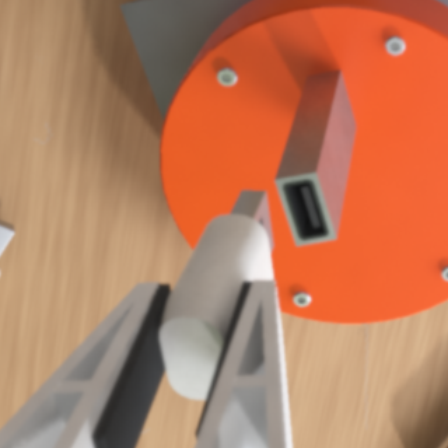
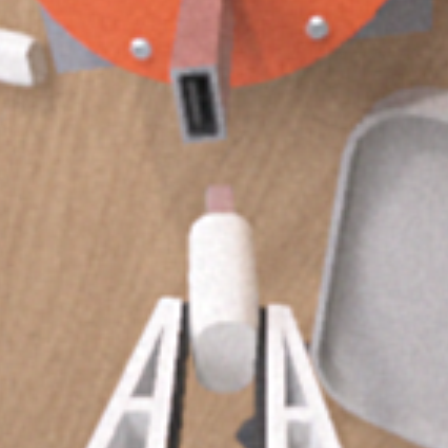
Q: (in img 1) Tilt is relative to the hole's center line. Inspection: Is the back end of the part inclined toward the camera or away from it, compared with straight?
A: The back end is inclined 2° away from the camera.

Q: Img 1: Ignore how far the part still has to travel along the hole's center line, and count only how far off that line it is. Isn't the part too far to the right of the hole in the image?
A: No

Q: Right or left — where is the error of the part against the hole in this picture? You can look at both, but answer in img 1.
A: Left

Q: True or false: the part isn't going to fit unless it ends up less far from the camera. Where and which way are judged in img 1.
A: False

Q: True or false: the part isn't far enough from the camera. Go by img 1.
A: True

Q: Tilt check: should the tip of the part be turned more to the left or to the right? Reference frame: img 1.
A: left

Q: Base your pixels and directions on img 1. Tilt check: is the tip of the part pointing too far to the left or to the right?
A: right

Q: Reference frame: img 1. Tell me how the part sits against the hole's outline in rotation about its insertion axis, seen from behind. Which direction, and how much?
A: Clockwise, 10 degrees

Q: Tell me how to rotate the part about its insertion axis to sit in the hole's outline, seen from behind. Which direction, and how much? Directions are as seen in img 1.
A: Counterclockwise, 10 degrees

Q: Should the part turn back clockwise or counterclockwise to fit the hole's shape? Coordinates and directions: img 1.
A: counterclockwise
